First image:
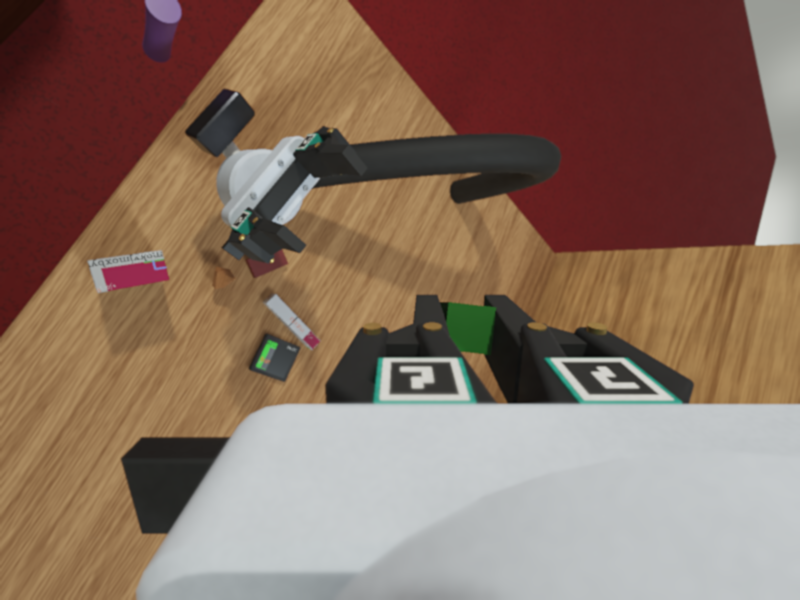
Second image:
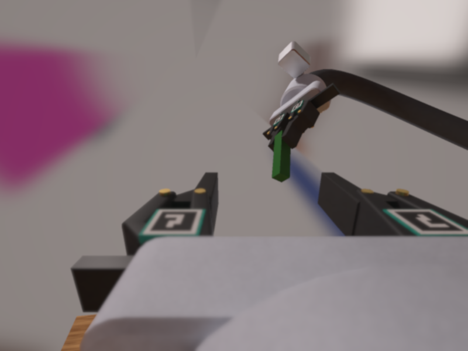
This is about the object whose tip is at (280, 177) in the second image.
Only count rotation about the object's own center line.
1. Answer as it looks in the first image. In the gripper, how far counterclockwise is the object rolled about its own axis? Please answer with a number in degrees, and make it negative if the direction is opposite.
-7
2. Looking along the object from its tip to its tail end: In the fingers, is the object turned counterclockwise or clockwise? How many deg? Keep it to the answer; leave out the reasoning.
7 degrees counterclockwise
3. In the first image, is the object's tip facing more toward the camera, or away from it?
Away
